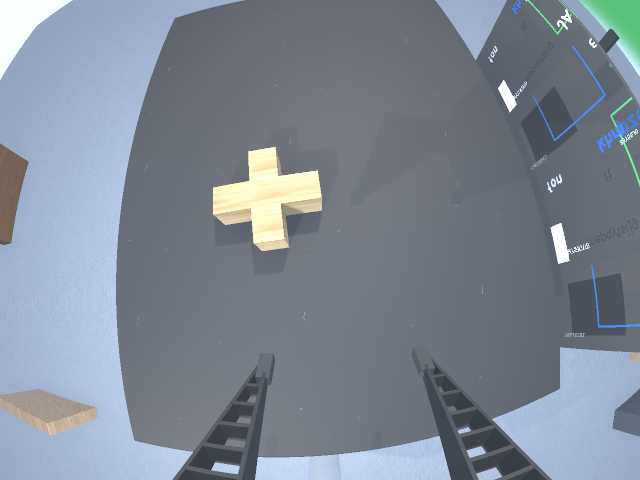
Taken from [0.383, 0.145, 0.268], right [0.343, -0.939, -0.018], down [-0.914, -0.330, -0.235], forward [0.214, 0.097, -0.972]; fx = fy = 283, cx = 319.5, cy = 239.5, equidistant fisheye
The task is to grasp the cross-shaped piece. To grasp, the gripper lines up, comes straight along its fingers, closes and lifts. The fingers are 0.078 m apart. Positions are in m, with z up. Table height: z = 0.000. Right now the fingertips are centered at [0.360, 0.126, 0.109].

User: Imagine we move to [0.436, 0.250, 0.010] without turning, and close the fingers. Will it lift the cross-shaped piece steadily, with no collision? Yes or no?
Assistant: No
